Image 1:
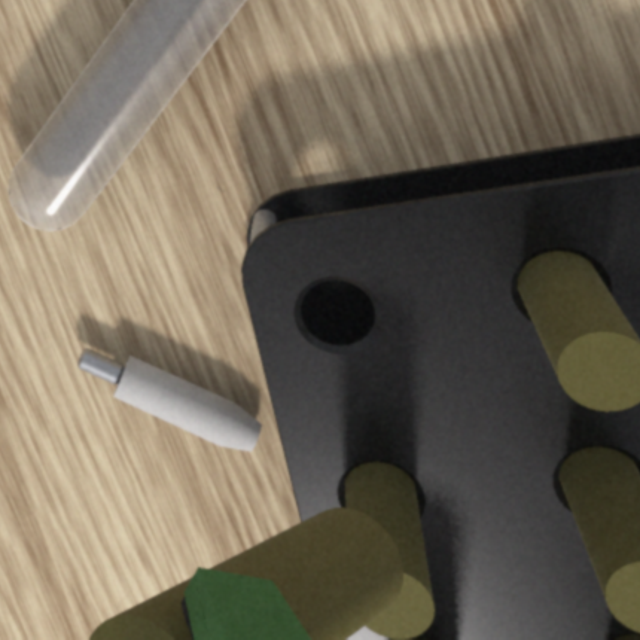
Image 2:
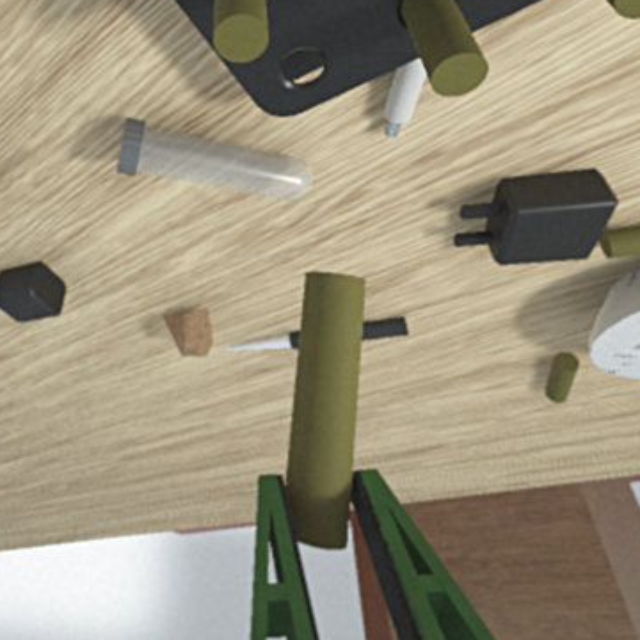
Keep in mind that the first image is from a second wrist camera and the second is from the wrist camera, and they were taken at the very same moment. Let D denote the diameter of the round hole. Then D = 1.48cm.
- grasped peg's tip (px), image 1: (351, 561)
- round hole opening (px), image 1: (337, 315)
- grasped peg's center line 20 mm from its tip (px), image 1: (291, 597)
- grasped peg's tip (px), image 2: (335, 276)
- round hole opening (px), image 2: (303, 69)
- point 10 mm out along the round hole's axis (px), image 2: (305, 87)
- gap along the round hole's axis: 84.8 mm
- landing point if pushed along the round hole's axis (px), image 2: (303, 69)
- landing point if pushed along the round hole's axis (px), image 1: (337, 316)

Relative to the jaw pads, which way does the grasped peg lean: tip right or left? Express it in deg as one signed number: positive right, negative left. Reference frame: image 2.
12

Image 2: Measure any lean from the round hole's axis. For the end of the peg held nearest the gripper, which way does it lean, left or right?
left

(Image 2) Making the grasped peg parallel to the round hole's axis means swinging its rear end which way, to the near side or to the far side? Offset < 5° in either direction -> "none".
near side

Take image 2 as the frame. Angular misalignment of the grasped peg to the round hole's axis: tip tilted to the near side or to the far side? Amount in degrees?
near side, 25°

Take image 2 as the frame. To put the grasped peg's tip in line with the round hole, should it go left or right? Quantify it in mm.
left, 0.2 mm
